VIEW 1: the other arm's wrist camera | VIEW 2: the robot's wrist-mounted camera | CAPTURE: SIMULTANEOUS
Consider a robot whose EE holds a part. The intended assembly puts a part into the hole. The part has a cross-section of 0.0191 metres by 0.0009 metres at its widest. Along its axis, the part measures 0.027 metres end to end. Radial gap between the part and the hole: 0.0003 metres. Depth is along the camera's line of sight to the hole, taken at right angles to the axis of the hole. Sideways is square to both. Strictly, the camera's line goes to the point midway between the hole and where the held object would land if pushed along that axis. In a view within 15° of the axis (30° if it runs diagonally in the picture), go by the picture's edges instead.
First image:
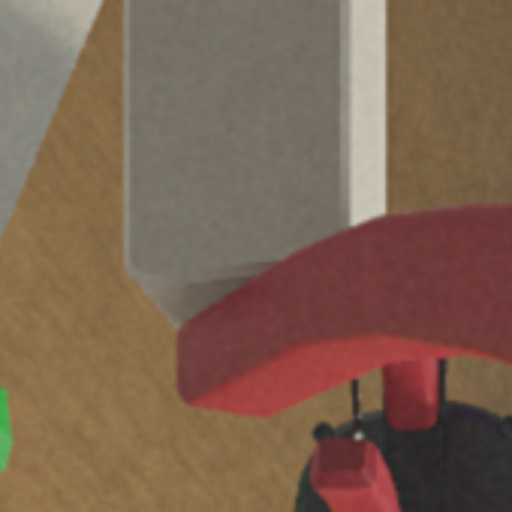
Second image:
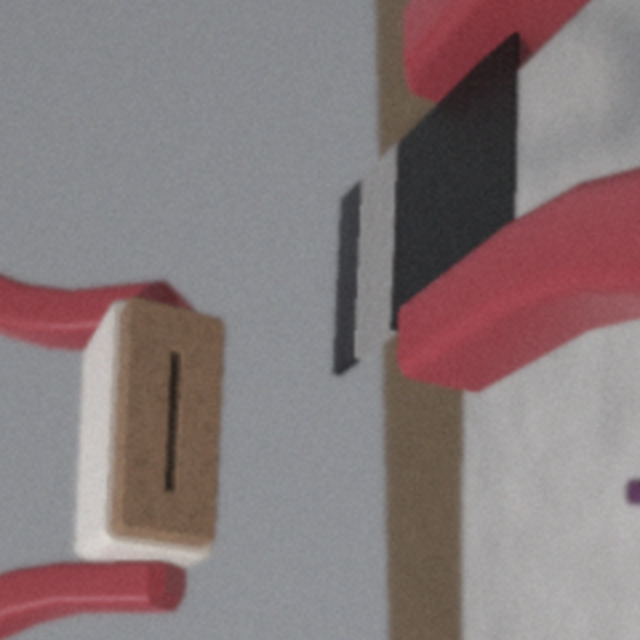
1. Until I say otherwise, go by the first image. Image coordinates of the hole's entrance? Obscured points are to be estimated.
[300, 181]
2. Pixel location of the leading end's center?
[352, 354]
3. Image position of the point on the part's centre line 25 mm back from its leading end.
[356, 387]
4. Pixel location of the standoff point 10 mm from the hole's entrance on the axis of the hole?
[321, 227]
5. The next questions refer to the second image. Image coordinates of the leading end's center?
[340, 287]
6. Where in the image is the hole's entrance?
[173, 420]
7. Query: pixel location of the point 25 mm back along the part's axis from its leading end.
[502, 142]
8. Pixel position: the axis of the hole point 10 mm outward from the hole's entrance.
[194, 398]
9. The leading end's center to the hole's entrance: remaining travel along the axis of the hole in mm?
49 mm
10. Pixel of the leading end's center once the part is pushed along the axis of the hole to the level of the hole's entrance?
[197, 424]
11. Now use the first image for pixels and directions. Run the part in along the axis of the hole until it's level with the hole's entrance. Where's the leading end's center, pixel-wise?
[264, 184]
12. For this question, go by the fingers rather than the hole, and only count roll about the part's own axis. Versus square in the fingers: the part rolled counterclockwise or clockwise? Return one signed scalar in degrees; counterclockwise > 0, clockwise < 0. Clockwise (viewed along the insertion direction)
-6.1
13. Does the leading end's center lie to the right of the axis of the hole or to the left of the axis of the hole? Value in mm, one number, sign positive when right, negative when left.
-3
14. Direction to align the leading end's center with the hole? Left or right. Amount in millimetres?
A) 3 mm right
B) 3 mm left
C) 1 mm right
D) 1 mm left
A
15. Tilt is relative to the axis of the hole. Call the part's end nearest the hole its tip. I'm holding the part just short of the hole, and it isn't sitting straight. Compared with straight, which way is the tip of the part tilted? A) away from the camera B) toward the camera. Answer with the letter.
B
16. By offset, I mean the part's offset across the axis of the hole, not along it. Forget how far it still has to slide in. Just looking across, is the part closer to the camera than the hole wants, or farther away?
farther away
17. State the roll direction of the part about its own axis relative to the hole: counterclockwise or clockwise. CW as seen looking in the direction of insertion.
Clockwise
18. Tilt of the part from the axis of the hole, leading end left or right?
Right
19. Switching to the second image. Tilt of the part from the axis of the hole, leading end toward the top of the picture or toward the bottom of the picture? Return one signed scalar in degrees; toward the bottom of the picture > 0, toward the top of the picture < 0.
6.7
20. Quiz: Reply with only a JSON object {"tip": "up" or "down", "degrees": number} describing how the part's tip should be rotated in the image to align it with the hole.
{"tip": "up", "degrees": 6.7}
